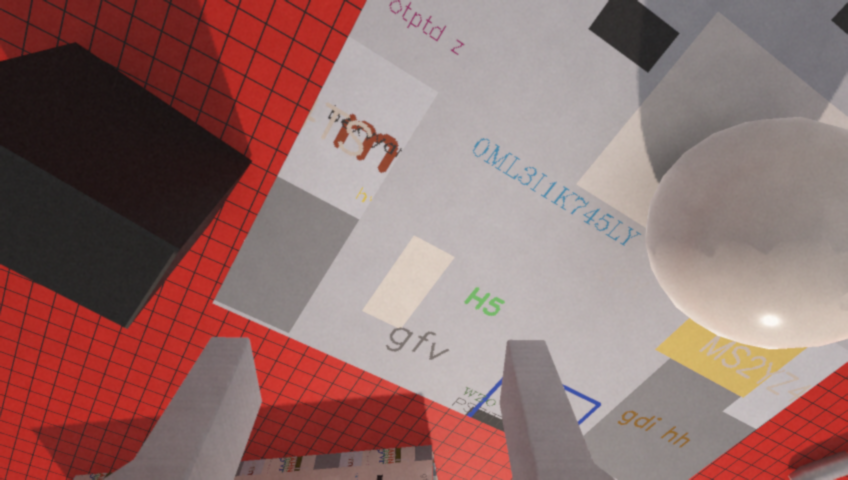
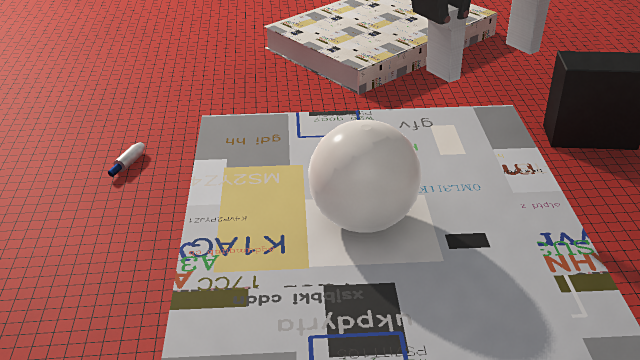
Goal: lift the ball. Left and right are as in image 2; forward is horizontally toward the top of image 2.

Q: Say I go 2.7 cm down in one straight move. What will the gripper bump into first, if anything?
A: Nothing
